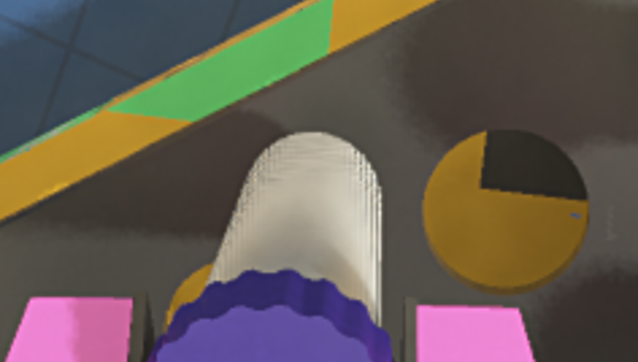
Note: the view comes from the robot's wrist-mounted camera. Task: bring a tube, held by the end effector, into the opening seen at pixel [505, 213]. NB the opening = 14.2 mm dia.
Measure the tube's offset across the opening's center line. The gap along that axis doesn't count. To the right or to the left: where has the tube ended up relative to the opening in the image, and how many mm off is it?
To the left, 15.6 mm
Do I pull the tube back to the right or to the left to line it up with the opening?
right
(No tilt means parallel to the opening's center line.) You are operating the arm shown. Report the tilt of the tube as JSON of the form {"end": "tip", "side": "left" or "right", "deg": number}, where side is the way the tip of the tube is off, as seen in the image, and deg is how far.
{"end": "tip", "side": "left", "deg": 3}
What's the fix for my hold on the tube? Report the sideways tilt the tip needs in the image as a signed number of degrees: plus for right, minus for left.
3°
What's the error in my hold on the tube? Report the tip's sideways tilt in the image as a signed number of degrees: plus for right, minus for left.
-3°
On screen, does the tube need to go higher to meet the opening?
No
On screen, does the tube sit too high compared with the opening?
Yes
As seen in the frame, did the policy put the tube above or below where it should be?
Above
